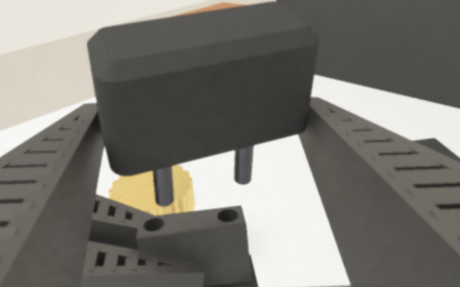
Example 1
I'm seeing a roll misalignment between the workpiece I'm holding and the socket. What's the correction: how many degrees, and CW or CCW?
15° CW

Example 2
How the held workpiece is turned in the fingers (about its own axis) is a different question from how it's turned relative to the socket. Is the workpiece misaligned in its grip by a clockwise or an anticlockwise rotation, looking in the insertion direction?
Anticlockwise

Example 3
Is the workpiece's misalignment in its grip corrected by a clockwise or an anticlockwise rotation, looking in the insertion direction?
Clockwise

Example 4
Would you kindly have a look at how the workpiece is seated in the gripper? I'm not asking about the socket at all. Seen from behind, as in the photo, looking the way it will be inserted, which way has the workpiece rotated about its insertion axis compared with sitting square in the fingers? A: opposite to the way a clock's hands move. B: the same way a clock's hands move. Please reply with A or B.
A

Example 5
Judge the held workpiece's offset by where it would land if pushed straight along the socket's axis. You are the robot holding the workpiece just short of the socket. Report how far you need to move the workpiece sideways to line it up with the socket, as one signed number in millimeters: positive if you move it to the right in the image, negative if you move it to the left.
-4 mm

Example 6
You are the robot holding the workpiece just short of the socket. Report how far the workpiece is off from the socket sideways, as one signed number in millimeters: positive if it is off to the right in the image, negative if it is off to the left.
+4 mm

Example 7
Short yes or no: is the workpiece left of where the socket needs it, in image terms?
No

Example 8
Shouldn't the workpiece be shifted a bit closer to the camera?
No

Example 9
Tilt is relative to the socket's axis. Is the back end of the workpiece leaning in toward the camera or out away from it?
toward

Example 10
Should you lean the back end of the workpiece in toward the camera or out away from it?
away

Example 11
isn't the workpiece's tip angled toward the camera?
no

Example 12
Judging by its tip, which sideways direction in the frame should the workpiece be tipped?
Right

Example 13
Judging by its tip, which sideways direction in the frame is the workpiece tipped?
Left

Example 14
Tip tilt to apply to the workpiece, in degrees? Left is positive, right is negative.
-4°
